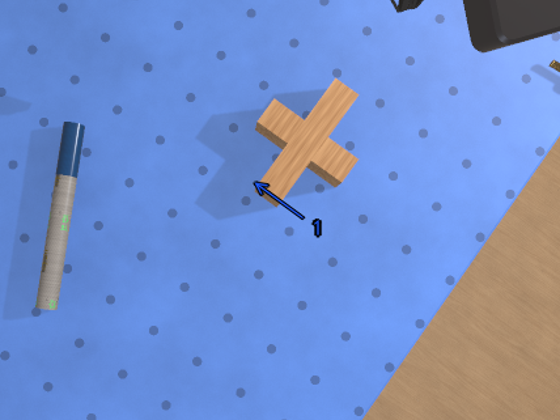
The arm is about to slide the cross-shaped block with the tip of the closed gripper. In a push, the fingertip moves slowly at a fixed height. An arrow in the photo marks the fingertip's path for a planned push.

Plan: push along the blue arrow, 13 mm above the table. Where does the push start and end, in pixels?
From (302, 217) to (256, 183)

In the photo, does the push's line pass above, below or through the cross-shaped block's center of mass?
Below it

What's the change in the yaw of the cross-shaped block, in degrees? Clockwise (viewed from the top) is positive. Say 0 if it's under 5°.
30
